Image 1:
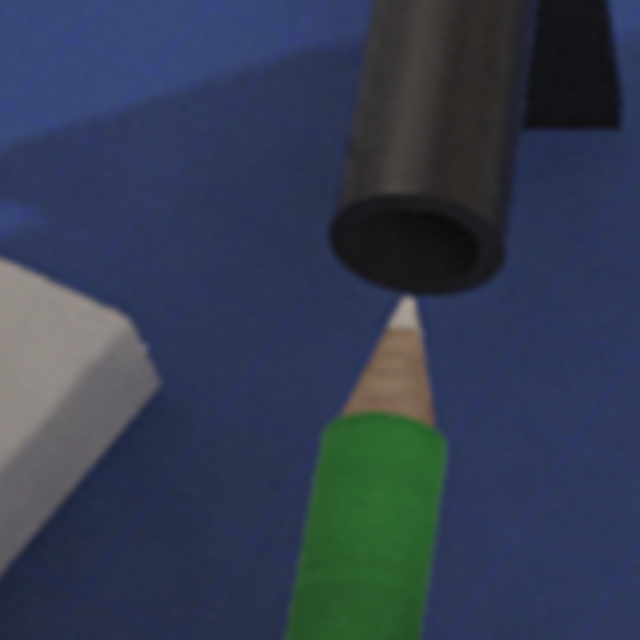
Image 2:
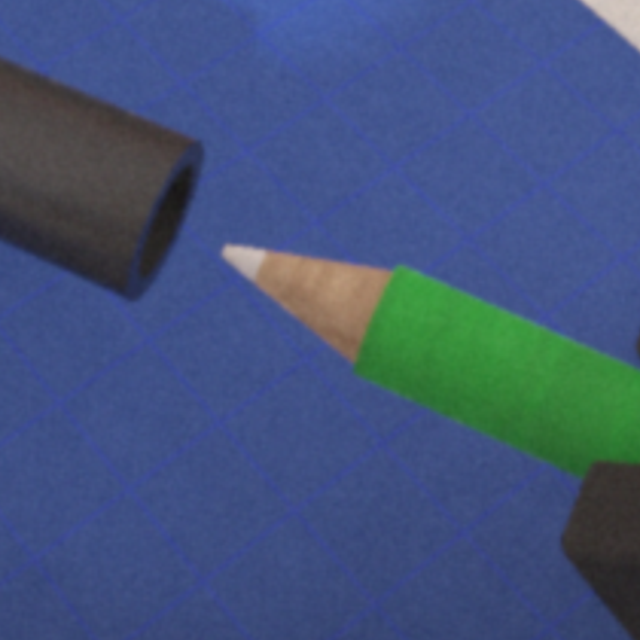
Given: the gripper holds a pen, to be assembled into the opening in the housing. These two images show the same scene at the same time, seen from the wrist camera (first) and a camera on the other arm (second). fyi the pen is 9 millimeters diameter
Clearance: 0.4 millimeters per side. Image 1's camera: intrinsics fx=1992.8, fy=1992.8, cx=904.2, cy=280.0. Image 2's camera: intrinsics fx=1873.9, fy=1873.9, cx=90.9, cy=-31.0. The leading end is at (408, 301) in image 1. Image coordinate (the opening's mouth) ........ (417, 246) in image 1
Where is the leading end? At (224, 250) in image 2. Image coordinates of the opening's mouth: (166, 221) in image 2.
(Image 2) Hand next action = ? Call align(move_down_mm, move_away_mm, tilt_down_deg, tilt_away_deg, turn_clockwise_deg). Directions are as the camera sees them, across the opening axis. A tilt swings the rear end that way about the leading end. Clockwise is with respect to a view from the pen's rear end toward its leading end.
align(-0.3, -0.2, 0, 0, 0)
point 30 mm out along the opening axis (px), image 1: (364, 590)
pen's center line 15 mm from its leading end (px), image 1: (381, 470)
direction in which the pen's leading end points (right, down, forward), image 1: [-0.01, -0.81, 0.58]
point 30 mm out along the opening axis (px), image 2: (531, 382)
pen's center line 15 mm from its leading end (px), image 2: (404, 331)
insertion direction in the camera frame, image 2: [-0.89, -0.36, 0.29]
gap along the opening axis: 5.1 mm
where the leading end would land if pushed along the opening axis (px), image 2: (165, 224)
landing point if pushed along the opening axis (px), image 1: (416, 248)
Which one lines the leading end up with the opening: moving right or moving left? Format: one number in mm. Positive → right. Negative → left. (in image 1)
+0.1
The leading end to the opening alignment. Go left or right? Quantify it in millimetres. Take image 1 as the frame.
0.1 mm right
